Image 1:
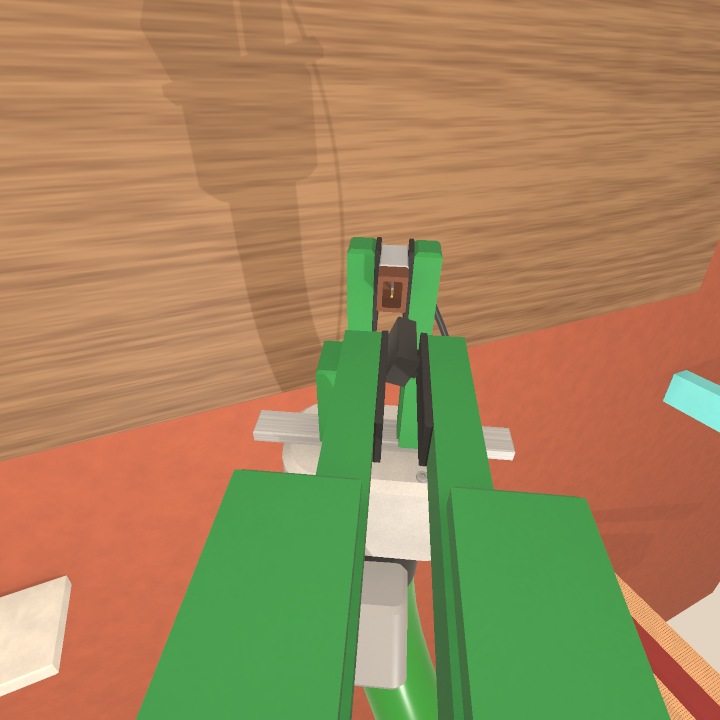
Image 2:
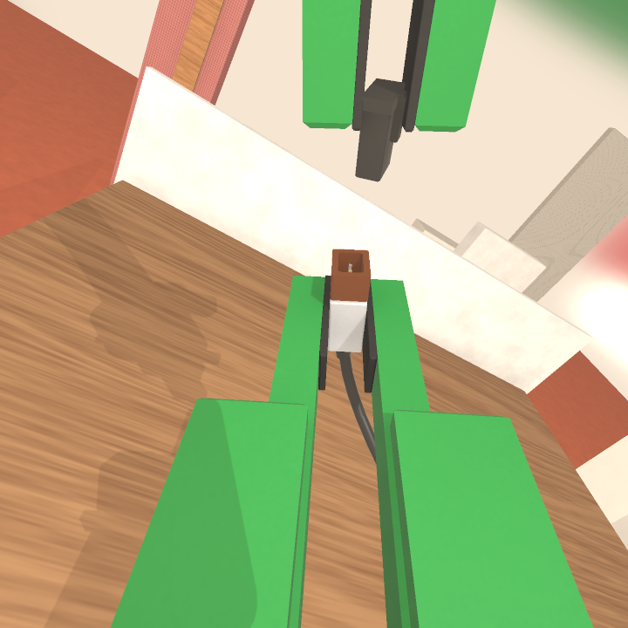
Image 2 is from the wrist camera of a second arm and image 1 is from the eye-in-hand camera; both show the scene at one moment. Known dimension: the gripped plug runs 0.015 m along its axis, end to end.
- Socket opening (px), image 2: x=350, y=262
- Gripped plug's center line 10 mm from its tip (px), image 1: x=401, y=358

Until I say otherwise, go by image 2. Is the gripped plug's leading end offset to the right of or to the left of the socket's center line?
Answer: Right

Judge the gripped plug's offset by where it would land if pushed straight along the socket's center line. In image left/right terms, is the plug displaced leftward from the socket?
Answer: No
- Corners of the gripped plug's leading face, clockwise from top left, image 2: x=366, y=159, x=390, y=163, x=379, y=183, x=354, y=177
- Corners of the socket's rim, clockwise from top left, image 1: x=383, y=281, x=402, y=282, x=400, y=308, x=381, y=307
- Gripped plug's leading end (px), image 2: x=372, y=170

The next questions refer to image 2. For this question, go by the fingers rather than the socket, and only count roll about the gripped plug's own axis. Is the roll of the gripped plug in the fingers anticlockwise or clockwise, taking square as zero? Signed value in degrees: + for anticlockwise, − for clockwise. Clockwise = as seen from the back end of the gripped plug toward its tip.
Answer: -18

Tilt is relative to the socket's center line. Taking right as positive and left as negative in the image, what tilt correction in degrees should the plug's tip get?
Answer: 2°
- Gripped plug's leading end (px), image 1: x=401, y=329
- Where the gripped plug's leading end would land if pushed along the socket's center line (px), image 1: x=402, y=290
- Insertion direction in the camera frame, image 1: [0.09, -0.61, 0.79]
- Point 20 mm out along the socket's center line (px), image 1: x=389, y=333

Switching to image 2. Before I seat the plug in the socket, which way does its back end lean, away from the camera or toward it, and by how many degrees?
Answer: Toward the camera, by 10 degrees.
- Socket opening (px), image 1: x=392, y=295
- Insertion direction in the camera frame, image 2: [-0.01, 0.78, 0.63]
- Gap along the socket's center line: 20.1 mm
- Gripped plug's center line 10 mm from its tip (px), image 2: x=380, y=117

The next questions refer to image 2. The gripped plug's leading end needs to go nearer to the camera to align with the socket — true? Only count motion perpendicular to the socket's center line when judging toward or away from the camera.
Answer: Yes

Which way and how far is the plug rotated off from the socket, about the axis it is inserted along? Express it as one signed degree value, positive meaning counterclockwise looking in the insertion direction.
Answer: -18°

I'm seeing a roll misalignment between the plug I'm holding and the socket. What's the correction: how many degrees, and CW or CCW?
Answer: 18° CCW
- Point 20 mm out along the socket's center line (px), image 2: x=358, y=173
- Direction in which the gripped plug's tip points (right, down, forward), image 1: [0.07, -0.74, 0.67]
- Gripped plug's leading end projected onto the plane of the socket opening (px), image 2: x=363, y=259
